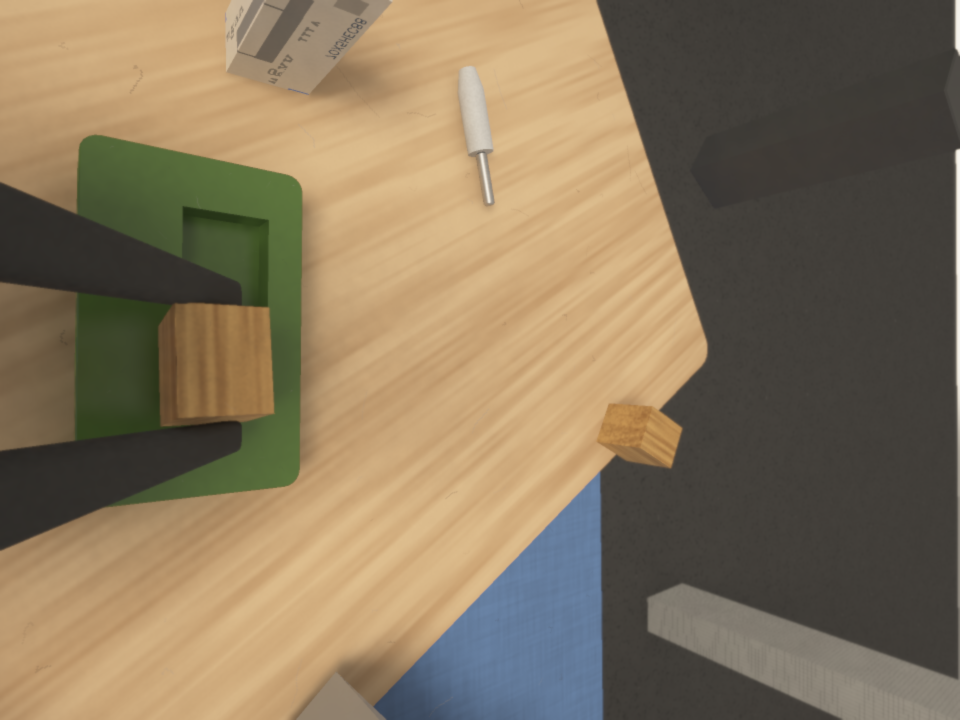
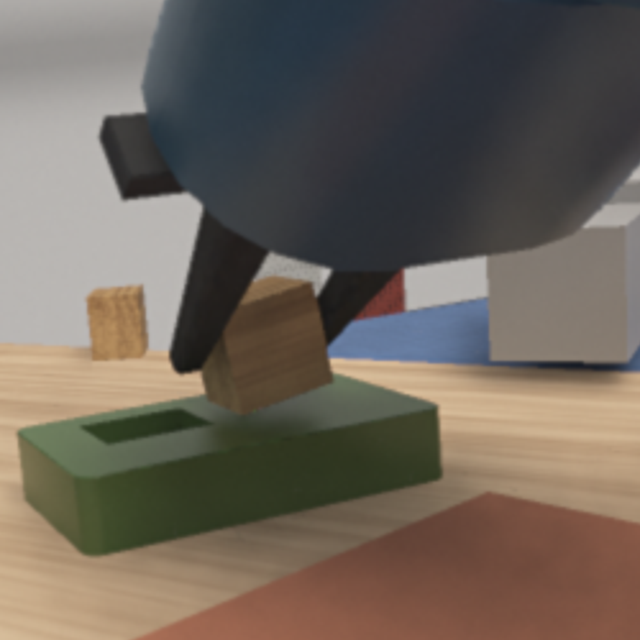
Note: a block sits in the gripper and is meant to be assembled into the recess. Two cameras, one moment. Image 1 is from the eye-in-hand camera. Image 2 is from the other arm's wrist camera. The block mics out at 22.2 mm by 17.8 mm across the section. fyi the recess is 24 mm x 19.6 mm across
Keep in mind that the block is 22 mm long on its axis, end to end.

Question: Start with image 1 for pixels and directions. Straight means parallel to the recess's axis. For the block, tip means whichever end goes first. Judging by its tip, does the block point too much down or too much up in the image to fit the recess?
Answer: down

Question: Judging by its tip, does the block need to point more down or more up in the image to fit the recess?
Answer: up

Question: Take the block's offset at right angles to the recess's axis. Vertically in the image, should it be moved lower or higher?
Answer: Higher

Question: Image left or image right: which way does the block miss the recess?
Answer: Image left

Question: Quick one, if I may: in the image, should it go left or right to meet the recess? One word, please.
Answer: right
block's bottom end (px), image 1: (203, 375)
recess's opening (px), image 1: (227, 262)
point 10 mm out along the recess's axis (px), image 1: (237, 256)
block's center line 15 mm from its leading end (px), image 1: (217, 365)
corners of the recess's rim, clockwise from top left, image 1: (182, 205), (268, 219), (267, 315), (181, 309)
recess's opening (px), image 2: (145, 425)
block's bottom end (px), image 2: (269, 392)
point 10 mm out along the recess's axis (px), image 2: (140, 379)
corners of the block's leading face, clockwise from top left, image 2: (207, 401), (294, 370), (334, 382), (242, 415)
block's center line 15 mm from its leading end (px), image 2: (254, 326)
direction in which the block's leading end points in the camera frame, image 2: [0.24, 0.94, 0.25]
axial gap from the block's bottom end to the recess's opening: 4 mm
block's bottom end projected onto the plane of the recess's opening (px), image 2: (271, 408)
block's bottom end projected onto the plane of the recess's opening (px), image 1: (199, 375)
